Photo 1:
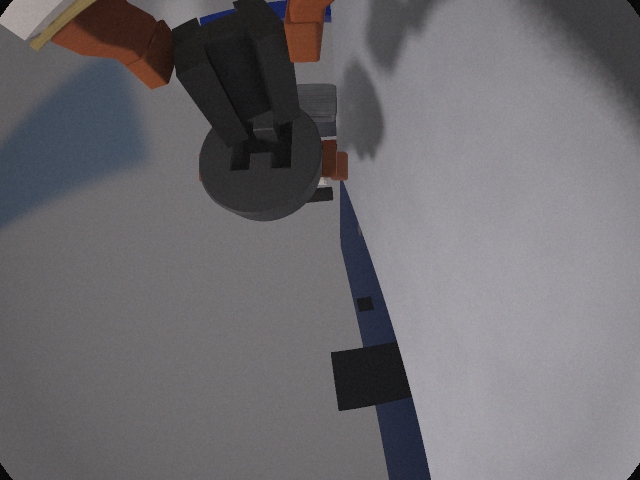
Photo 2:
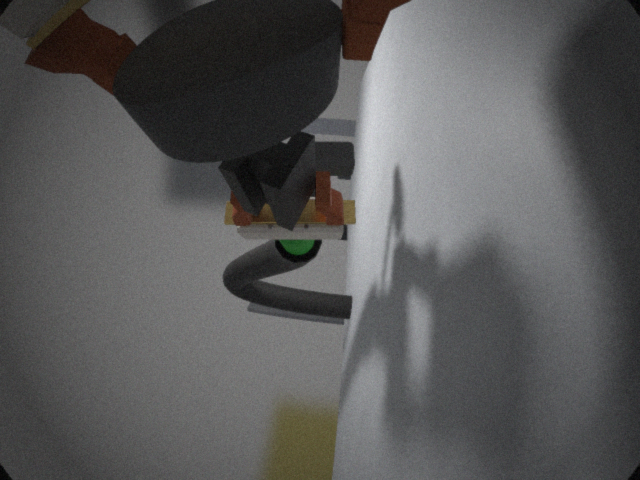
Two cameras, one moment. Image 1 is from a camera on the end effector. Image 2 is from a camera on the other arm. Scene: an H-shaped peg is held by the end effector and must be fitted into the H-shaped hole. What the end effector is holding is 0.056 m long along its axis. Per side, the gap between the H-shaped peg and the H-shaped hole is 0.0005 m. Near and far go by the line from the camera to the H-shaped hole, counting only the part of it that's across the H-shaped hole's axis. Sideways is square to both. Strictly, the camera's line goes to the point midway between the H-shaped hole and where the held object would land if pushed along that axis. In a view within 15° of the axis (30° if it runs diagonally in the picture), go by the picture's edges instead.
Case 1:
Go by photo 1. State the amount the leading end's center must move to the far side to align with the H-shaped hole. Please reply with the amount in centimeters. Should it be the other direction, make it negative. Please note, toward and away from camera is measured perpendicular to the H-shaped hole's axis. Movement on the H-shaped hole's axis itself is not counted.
-0.06
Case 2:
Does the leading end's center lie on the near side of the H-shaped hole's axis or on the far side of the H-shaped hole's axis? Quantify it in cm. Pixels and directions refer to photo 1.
0.06 cm to the far side
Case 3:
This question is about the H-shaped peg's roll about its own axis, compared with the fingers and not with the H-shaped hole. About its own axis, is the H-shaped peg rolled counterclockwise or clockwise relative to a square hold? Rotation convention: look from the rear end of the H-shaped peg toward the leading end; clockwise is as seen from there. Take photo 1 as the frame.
Counterclockwise
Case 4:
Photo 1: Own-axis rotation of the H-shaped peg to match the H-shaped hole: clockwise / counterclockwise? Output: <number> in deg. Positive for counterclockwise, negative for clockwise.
-24.2
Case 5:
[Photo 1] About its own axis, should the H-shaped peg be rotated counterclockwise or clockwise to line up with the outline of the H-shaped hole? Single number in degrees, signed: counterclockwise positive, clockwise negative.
-24.2
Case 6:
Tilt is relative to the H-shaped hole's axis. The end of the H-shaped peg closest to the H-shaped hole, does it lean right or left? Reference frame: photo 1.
It leans left.
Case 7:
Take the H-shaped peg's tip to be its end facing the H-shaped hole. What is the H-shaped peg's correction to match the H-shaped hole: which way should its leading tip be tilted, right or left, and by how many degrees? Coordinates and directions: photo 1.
Right, 2.0 degrees
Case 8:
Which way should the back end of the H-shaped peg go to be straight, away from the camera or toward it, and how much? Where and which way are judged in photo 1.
Toward the camera, 3.6 degrees.
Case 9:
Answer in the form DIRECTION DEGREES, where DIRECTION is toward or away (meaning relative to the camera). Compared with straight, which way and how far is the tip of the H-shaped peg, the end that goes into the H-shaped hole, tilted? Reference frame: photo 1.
toward 3.6
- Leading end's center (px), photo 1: (252, 105)
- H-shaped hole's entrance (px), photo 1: (262, 140)
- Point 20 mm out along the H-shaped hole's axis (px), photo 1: (255, 127)
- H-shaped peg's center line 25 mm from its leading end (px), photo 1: (240, 75)
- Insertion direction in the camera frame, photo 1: [0.01, 0.05, 1.00]
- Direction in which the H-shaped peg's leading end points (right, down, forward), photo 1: [0.01, 0.13, 0.99]
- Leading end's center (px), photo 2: (266, 149)
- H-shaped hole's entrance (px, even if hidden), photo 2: (242, 94)
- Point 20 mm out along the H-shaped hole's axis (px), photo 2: (252, 122)
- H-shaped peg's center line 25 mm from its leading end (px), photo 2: (273, 174)
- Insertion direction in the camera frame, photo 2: [0.00, -0.27, -0.96]
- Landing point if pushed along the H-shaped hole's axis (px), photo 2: (249, 96)
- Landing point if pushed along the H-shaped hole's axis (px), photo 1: (267, 137)
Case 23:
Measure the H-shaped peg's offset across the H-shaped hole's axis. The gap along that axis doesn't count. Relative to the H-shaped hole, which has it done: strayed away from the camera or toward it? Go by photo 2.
toward
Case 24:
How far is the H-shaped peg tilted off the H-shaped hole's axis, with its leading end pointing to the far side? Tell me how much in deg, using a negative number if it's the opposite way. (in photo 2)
+3.9
